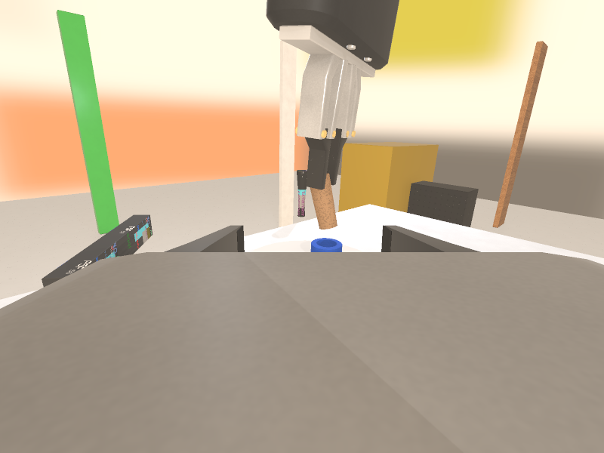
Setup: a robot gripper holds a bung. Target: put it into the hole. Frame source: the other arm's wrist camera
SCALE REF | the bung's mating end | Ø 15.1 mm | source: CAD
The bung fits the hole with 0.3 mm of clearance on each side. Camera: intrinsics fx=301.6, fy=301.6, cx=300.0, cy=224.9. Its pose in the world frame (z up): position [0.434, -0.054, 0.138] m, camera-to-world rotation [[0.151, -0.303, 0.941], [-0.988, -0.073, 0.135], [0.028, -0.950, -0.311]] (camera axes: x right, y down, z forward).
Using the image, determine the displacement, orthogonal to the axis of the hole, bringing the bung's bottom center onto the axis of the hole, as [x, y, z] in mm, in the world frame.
[-1.5, 0.5, 0.0]

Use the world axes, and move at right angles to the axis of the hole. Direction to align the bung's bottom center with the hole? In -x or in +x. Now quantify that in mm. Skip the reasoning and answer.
-x, 1.5 mm

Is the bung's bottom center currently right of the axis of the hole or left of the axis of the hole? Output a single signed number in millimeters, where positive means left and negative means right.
-0.6

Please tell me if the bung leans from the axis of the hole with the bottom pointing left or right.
right

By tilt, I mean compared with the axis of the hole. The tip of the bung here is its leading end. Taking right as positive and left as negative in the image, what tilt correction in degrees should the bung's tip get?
-14°

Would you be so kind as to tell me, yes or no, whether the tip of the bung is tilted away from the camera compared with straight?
No

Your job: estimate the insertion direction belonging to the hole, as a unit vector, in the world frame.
[0.00, 0.00, -1.00]
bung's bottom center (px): (328, 226)
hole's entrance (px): (326, 243)
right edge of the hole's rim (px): (337, 243)
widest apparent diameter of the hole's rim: 21 px
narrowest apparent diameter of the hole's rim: 7 px
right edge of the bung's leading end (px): (337, 225)
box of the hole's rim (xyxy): [316, 239, 337, 247]
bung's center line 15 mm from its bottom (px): (324, 207)
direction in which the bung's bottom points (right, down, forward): [0.20, 0.96, 0.19]
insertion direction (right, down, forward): [-0.03, 0.95, 0.31]
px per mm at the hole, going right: 1.3
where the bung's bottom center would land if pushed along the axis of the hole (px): (327, 242)
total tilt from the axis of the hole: 15°
